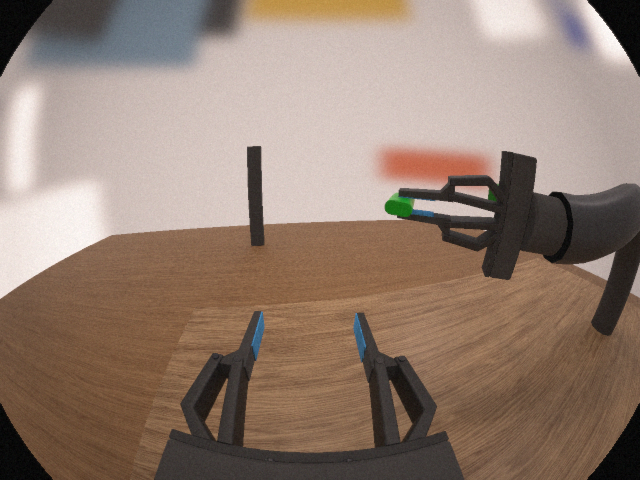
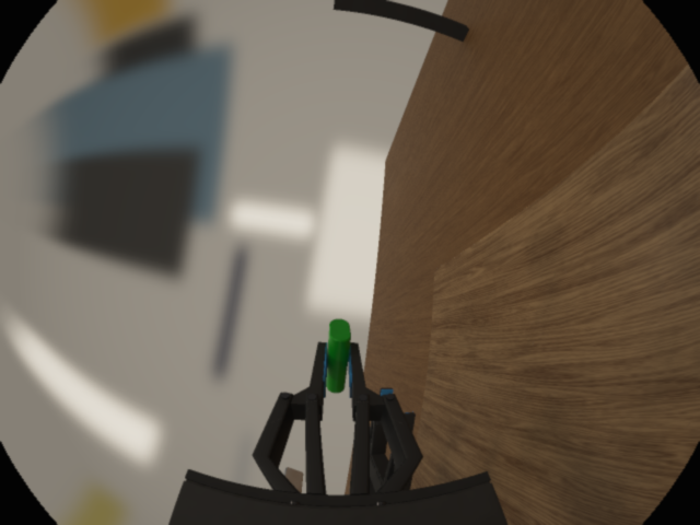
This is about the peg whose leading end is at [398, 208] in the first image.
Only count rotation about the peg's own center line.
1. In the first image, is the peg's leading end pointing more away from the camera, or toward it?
toward
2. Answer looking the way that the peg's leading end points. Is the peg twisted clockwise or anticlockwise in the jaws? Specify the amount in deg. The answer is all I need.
3° anticlockwise
